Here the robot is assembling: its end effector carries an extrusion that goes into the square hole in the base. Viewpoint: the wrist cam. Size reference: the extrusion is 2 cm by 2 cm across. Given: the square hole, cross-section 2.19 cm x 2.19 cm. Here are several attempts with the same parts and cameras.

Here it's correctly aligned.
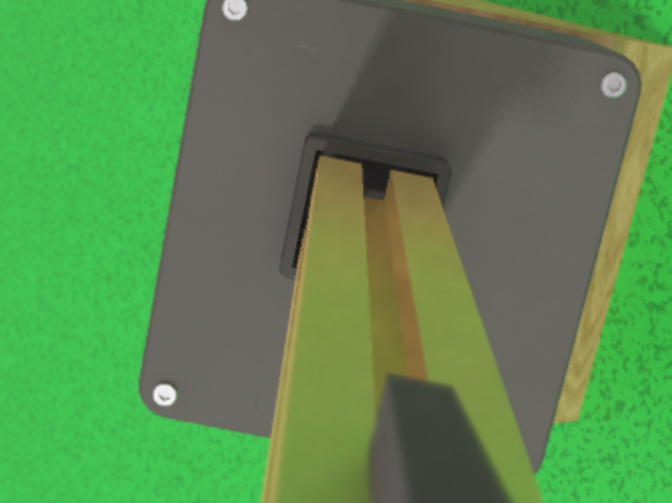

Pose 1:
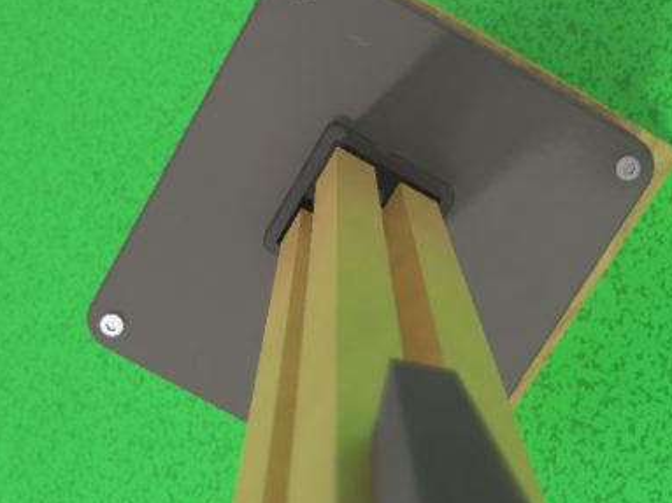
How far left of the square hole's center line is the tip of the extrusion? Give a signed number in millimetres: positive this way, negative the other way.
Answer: 0.1
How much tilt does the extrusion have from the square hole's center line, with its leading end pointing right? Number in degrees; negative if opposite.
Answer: -0.3
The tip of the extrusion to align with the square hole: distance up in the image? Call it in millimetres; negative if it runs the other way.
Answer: -0.5
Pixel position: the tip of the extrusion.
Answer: (358, 223)
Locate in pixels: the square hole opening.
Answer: (358, 221)
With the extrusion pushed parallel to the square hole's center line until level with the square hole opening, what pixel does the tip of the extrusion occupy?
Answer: (358, 218)
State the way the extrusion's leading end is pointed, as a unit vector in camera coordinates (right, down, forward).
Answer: [0.02, -0.23, 0.97]

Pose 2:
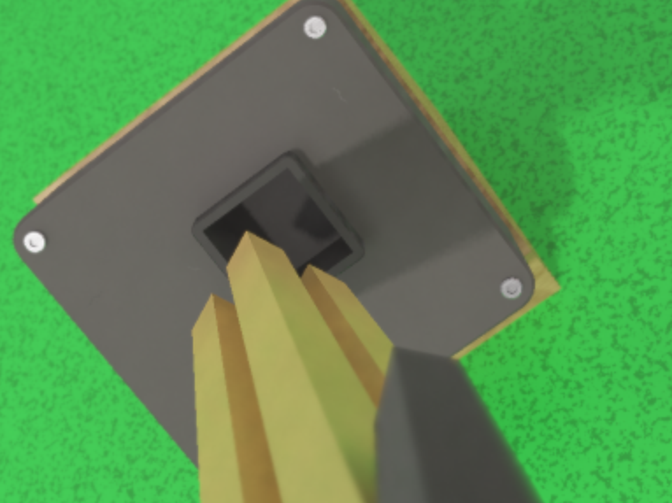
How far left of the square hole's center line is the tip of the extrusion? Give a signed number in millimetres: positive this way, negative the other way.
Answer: -1.0
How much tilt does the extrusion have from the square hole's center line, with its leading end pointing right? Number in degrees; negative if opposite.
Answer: -6.5
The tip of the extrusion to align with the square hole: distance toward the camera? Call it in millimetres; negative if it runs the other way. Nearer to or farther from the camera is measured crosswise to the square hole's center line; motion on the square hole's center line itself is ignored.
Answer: 3.8
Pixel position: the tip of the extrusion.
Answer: (268, 306)
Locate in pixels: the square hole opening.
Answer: (277, 241)
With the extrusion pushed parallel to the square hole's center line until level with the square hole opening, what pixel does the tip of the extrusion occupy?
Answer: (278, 260)
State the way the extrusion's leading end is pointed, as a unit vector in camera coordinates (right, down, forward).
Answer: [-0.11, -0.11, 0.99]

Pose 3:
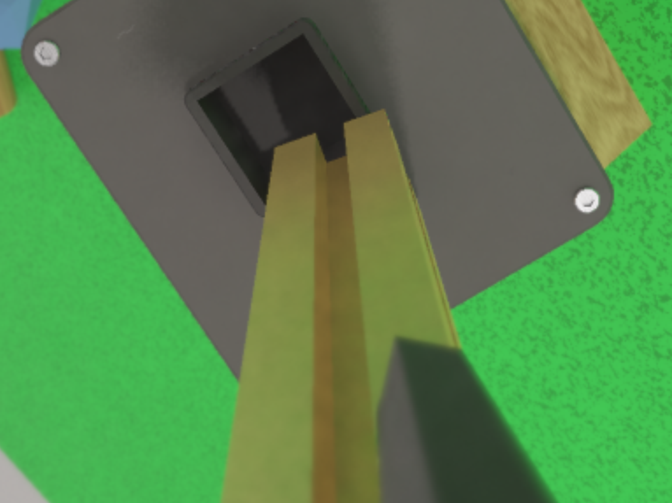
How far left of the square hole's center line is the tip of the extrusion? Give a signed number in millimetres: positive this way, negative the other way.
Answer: -11.4
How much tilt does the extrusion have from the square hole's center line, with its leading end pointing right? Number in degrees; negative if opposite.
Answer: -1.5
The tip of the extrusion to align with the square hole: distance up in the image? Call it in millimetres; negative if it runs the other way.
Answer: 10.4
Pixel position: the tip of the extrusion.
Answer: (349, 180)
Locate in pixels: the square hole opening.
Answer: (283, 120)
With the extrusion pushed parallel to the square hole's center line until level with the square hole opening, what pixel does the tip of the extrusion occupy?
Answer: (349, 180)
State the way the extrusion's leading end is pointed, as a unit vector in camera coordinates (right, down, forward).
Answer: [0.00, -0.28, 0.96]

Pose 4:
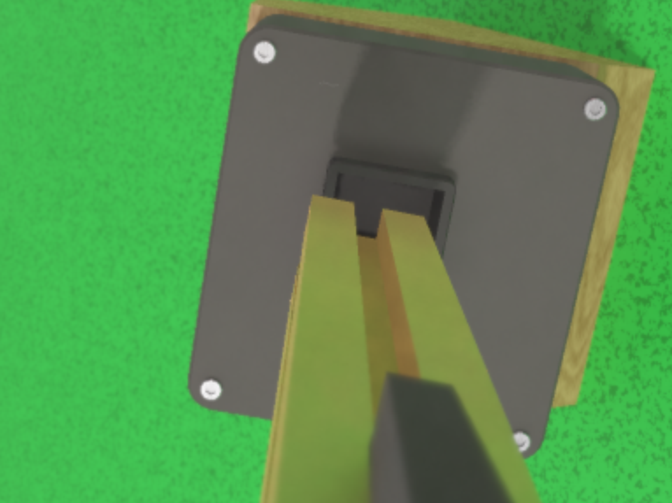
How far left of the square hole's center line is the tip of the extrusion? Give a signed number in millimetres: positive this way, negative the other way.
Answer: 5.3
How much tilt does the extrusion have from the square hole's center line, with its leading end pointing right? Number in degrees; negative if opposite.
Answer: -0.6
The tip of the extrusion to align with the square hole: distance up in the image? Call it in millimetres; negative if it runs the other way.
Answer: -2.8
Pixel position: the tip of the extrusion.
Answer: (356, 260)
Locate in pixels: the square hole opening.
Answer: (381, 233)
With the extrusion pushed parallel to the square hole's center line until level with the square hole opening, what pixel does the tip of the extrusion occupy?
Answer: (355, 220)
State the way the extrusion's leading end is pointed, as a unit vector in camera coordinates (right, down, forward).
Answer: [0.02, -0.17, 0.98]

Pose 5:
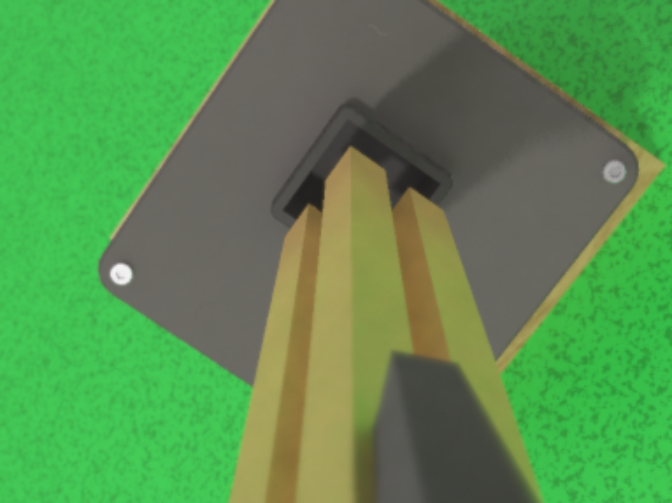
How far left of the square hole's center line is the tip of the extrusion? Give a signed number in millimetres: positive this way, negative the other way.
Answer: -0.3
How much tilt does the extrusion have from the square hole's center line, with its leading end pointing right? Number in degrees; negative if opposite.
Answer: 0.0
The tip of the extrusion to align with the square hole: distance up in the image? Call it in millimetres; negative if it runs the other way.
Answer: 0.4
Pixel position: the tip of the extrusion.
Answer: (364, 223)
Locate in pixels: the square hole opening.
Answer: (361, 197)
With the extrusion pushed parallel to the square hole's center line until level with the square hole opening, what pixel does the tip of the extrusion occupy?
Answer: (362, 199)
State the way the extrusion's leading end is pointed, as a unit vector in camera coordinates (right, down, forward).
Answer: [0.03, -0.23, 0.97]

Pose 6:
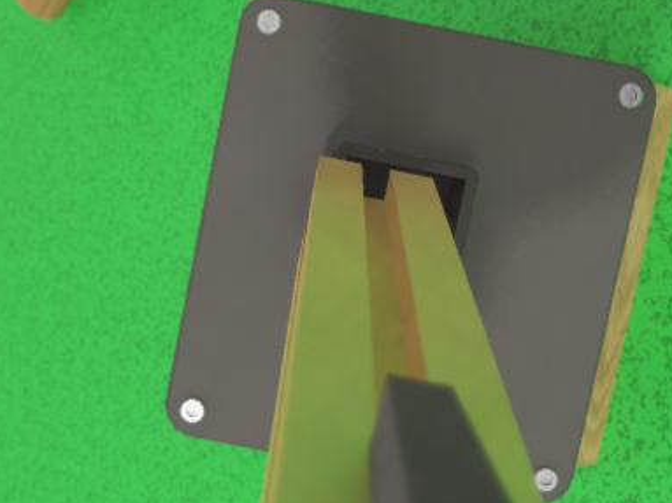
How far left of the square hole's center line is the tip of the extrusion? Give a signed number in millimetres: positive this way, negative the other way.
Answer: 5.6
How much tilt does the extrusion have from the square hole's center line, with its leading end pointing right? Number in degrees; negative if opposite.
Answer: 1.9
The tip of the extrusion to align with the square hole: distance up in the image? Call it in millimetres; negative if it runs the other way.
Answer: -1.3
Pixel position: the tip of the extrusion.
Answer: (364, 221)
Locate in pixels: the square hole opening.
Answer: (394, 226)
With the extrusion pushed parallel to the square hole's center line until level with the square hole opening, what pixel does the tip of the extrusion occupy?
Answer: (363, 219)
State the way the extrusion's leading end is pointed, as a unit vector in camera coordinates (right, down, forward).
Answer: [0.03, -0.23, 0.97]

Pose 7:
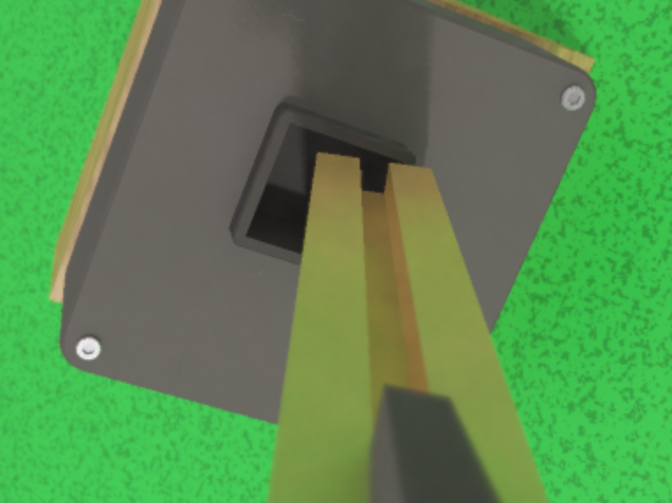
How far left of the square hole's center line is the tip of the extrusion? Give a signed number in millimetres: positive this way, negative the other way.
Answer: -6.8
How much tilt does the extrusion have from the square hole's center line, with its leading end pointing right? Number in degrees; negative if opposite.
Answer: 11.3
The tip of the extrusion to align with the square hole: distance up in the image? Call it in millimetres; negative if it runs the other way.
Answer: 2.5
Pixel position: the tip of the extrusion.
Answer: (365, 215)
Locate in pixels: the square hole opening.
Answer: (324, 199)
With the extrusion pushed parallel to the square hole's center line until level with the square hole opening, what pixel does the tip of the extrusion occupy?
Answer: (362, 210)
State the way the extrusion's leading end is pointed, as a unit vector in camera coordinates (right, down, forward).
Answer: [0.03, -0.23, 0.97]
